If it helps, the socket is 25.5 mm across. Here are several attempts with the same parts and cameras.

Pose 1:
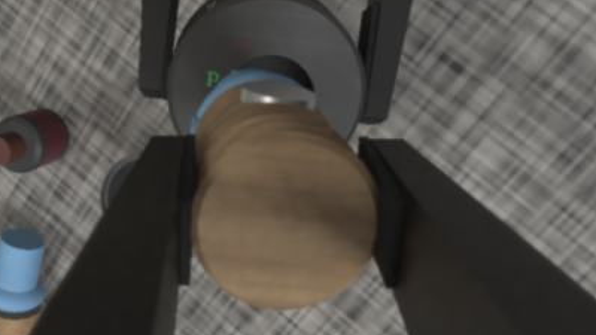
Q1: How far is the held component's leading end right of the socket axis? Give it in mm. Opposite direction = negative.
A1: -6.5
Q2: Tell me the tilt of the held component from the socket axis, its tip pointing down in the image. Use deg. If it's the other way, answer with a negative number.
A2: 1
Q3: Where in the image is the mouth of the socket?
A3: (270, 98)
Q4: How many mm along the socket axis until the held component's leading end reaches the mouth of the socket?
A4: Can't tell exactly from nearly end-on: roughly 0 to 18 mm. A side view would settle it.

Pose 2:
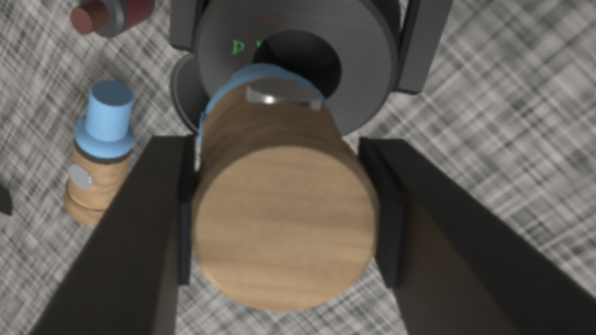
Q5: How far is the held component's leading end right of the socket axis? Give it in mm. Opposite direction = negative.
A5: -6.8
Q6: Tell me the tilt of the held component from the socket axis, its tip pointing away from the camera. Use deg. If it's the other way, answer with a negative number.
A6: 21
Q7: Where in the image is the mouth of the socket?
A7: (296, 70)
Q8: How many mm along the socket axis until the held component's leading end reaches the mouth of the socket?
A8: 14.3 mm

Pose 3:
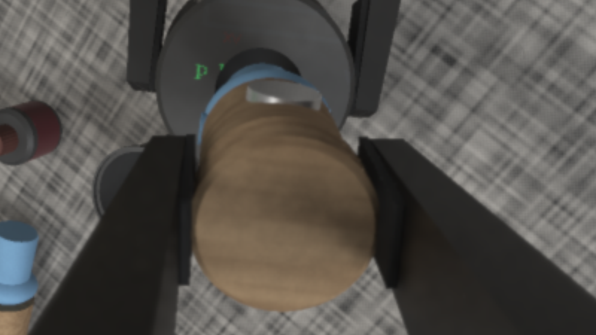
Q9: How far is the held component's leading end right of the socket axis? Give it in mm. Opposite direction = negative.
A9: 0.0
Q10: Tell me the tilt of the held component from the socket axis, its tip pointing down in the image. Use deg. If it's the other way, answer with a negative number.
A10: 0
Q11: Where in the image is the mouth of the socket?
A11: (259, 91)
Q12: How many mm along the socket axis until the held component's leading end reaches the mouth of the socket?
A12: Can't tell exactly from nearly end-on: roughly 0 to 18 mm. A side view would settle it.

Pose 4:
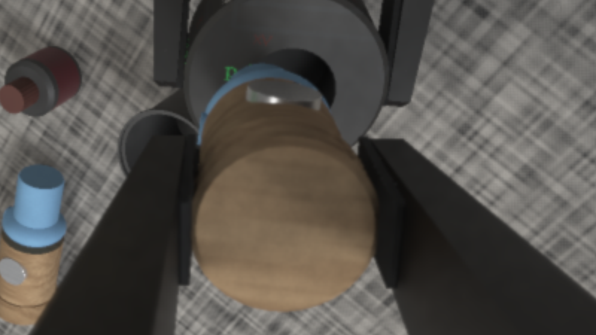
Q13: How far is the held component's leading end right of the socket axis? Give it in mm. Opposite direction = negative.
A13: -8.4
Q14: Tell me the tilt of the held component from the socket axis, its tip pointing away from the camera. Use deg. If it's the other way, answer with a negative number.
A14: 10
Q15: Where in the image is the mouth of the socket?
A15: (290, 90)
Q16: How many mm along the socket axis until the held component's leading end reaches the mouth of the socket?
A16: 7.2 mm

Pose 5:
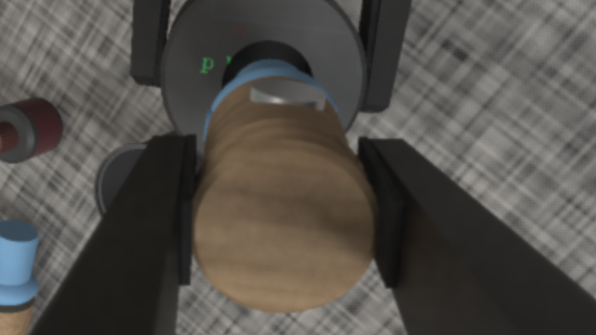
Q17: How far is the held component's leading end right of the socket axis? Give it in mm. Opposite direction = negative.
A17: 0.3
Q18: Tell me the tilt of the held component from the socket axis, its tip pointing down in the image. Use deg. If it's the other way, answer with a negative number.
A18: -1
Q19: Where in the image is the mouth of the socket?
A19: (267, 86)
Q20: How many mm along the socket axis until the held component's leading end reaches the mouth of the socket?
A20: Can't tell exactly from nearly end-on: roughly 0 to 11 mm. A side view would settle it.

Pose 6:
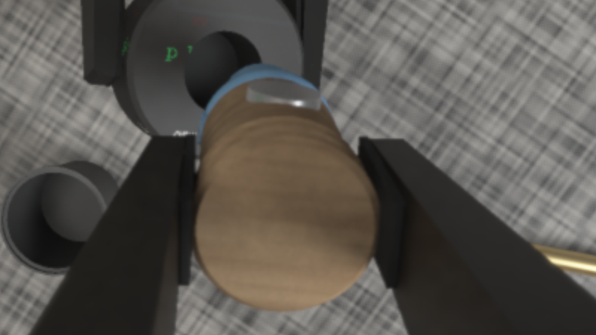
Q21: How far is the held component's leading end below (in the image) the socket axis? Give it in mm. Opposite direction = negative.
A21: 5.3
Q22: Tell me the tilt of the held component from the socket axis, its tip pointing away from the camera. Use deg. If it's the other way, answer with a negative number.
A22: 16
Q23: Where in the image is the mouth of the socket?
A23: (224, 73)
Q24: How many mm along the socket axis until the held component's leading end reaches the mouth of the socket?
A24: 28.9 mm

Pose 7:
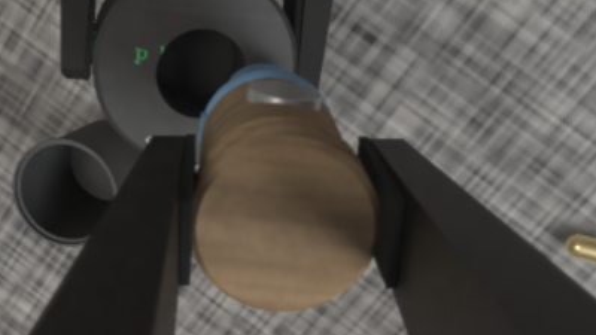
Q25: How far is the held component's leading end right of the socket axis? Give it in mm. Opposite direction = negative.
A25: 15.2
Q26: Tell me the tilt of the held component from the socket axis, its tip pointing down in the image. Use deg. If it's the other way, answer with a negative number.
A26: 1
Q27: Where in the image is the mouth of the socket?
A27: (201, 74)
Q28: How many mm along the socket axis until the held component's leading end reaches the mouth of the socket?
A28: 8.6 mm

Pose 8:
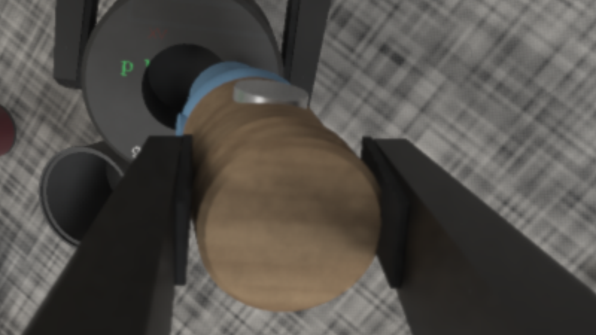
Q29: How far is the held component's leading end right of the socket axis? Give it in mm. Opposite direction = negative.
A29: 11.7
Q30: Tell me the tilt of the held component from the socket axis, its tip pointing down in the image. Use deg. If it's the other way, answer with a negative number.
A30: -1
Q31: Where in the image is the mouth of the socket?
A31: (186, 88)
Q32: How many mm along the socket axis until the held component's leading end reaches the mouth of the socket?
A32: Can't tell exactly from nearly end-on: roughly 0 to 14 mm. A side view would settle it.
